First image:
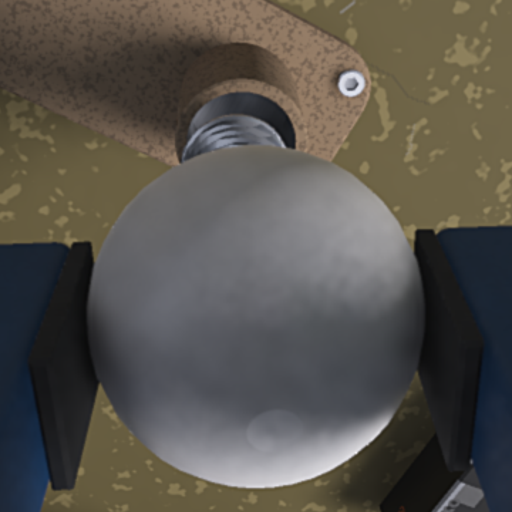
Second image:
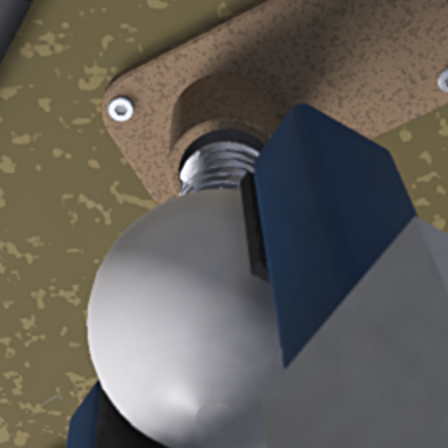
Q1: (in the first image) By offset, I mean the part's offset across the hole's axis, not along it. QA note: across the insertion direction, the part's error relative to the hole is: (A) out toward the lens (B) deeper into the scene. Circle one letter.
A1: B
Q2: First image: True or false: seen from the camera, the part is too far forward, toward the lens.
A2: False
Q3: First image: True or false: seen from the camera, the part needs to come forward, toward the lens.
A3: True
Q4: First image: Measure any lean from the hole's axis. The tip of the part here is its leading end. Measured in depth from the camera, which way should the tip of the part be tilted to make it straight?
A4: Away from the camera
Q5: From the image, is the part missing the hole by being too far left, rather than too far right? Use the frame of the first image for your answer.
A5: Yes
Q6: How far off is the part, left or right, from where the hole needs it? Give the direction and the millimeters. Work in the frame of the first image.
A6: 1 mm left
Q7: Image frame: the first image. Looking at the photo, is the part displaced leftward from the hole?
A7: Yes
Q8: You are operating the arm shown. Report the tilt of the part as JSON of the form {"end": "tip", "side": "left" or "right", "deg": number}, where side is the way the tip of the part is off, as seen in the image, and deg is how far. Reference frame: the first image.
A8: {"end": "tip", "side": "left", "deg": 2.5}
